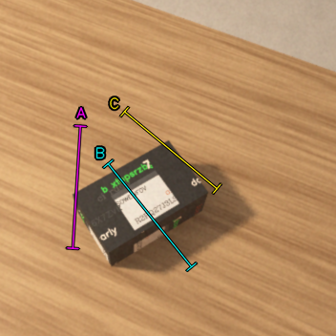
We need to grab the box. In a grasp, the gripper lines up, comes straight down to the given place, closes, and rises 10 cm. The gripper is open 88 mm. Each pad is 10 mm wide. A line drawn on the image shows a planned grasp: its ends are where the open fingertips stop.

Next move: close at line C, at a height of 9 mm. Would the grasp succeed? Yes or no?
No
